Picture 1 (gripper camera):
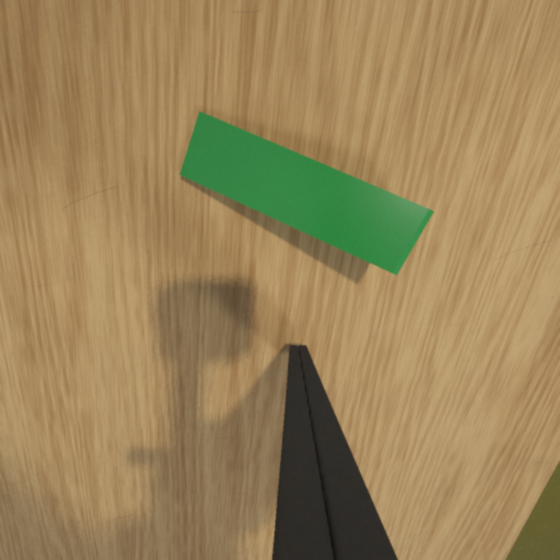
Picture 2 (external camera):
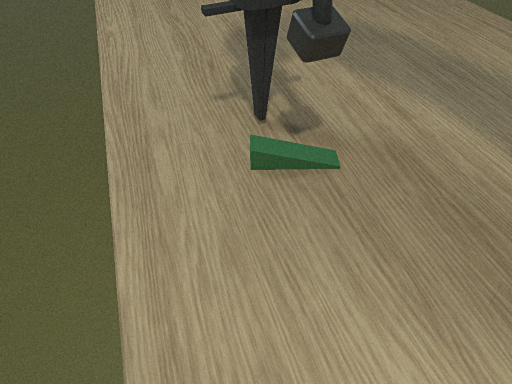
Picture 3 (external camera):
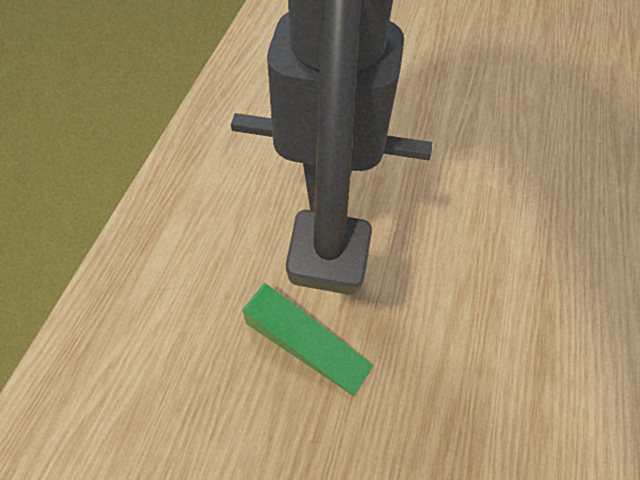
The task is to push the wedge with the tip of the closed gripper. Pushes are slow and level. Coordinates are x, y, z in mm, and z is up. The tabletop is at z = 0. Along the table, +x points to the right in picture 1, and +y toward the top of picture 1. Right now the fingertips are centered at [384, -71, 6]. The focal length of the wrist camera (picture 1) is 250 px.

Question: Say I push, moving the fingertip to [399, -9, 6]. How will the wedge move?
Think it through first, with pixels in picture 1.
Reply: The push goes from [297, 356] to [337, 218].
In picture 1, it goes mostly up.
The center of mass is at [321, 205].
The push's line passes right of the center of mass.
Pushing up, right of the center of mass, turns it counterclockwise.
Answer: It slides, and turns counterclockwise by about 20° (seen from above).

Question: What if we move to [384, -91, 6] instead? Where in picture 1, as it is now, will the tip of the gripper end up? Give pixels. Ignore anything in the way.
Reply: [296, 392]

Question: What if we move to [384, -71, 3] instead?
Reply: [297, 353]
